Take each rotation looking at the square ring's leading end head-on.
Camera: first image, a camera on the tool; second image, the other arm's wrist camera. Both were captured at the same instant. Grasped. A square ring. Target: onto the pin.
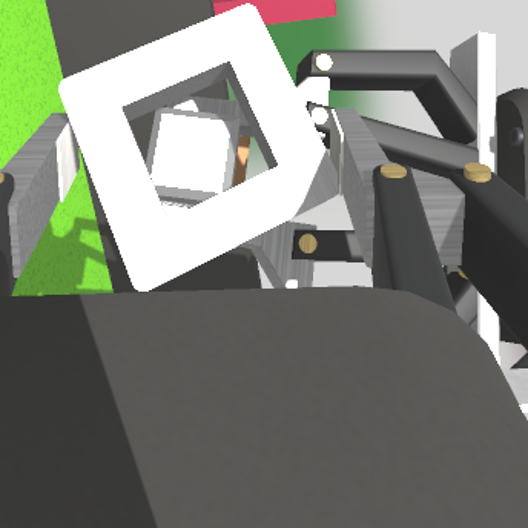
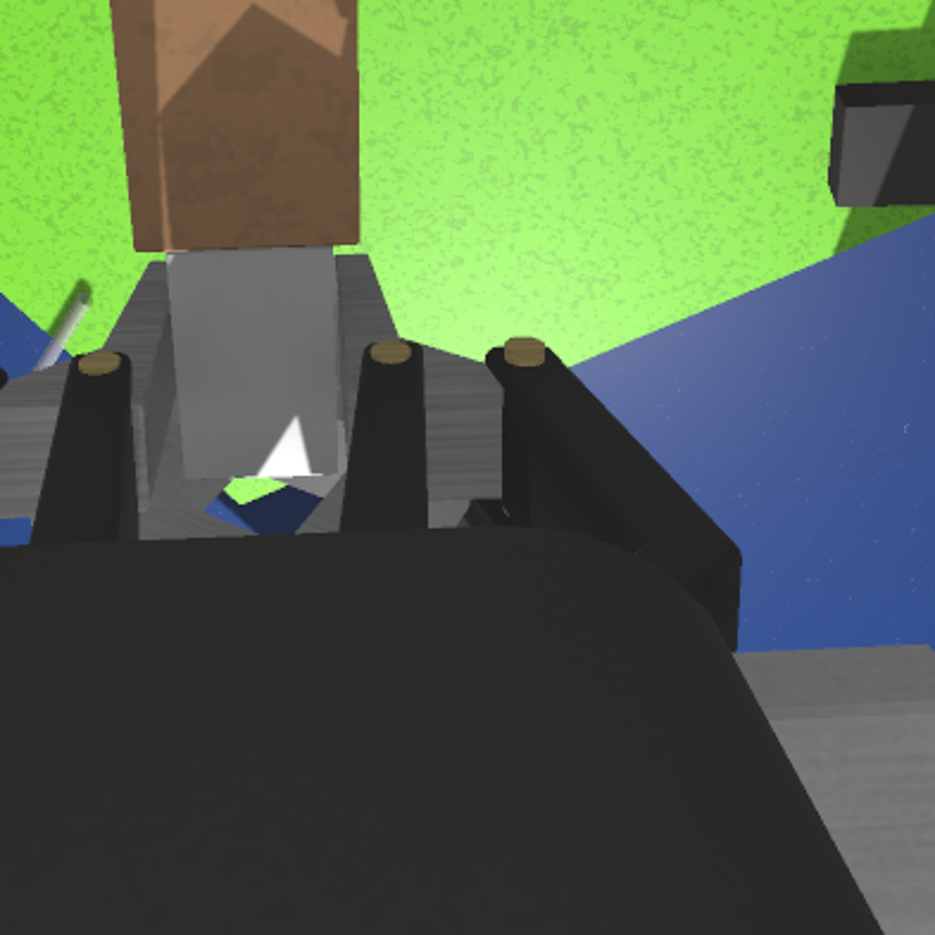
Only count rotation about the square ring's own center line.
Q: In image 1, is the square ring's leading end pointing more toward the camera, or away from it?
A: Away

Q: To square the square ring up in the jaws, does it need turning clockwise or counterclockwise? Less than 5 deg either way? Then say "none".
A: Counterclockwise
